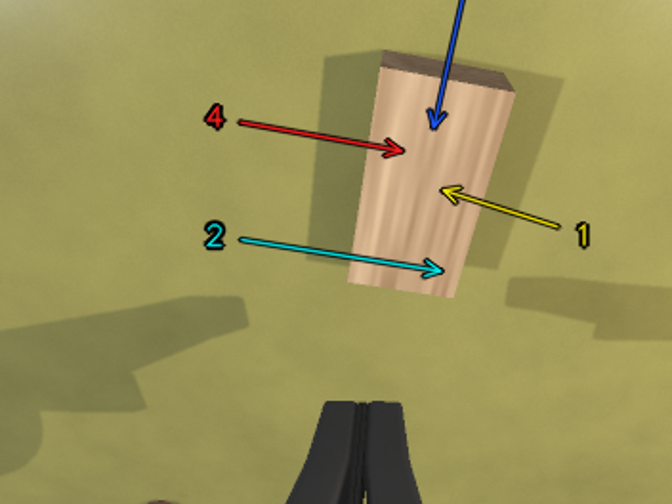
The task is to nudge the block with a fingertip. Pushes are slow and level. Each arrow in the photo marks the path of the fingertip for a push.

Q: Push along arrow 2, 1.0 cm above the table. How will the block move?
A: It slides, and turns counterclockwise by about 50° (seen from above).
